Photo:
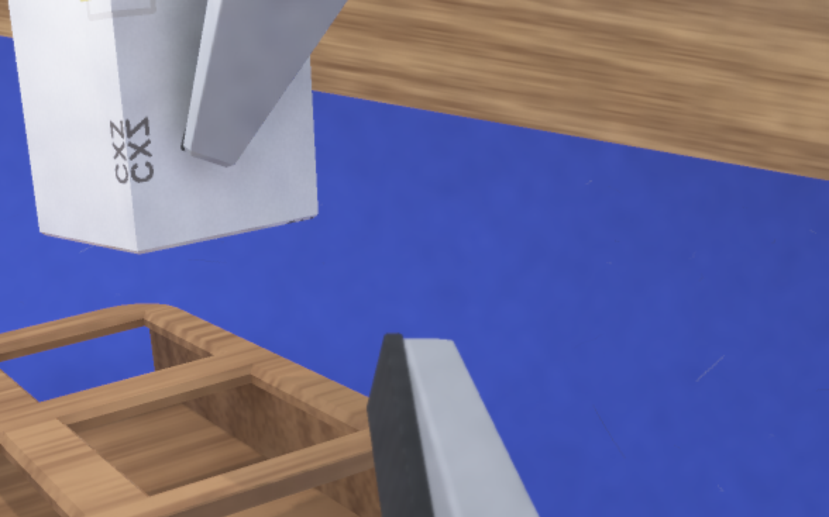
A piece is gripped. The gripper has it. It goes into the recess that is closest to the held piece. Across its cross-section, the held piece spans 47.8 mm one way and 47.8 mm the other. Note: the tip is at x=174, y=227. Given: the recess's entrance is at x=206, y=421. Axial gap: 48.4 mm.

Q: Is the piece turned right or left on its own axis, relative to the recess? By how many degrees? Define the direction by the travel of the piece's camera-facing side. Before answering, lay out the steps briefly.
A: Across its tip, its midline runs from x=88, y=244 to x=253, y=211
Matched to the recess, that would run from x=84, y=242 to x=259, y=212
So it's rolled about 7° right
=> 7° right

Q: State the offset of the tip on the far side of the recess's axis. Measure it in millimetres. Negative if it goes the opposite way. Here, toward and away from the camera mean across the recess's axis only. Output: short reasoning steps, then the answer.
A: Tip at x=174, y=227, recess at x=206, y=421
Gap along the axis ≈ 48.4 mm
Pushed straight in, it lands at x=196, y=416
Its miss has a component of 6.3 px to the far side
Scale that way ≈ 1.49 px/mm
Offset = 6.3 / 1.49 = 4.2 mm
=> 4.2

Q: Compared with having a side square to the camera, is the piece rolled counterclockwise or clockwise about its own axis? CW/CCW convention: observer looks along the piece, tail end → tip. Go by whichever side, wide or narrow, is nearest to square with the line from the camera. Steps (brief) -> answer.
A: Across its tip, its midline runs from x=88, y=244 to x=253, y=211
Square to the camera, that would run from x=77, y=236 to x=272, y=217
So it's rolled about 31° counterclockwise
=> counterclockwise

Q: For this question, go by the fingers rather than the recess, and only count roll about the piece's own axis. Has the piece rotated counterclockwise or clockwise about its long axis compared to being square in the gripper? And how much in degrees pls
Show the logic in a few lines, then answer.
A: Across its tip, its midline runs from x=88, y=244 to x=253, y=211
Square in the fingers, that would run from x=81, y=241 to x=264, y=213
So it's rolled about 12° counterclockwise
=> 12° counterclockwise

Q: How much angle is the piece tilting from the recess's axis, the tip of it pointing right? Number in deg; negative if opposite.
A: -1

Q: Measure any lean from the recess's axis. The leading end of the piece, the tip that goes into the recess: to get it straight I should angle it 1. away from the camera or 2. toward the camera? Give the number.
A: 1

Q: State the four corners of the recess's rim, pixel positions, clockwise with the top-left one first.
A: x=65, y=418, x=249, y=367, x=364, y=425, x=152, y=491

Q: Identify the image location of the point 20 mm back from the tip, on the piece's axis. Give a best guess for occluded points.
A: x=166, y=140

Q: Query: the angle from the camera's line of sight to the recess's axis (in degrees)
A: 68

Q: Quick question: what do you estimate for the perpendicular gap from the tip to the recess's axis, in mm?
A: 4.9
